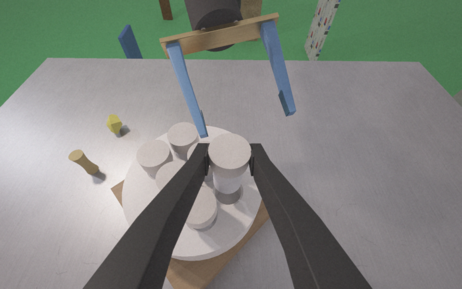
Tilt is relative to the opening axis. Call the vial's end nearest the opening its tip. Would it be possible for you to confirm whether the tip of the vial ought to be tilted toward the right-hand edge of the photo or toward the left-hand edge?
It ought to be tilted toward the right-hand edge.
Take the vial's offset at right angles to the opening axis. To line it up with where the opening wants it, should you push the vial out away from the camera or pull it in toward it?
Pull in
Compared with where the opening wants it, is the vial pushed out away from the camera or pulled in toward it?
Pushed out
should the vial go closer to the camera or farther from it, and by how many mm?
closer to the camera, 3 mm
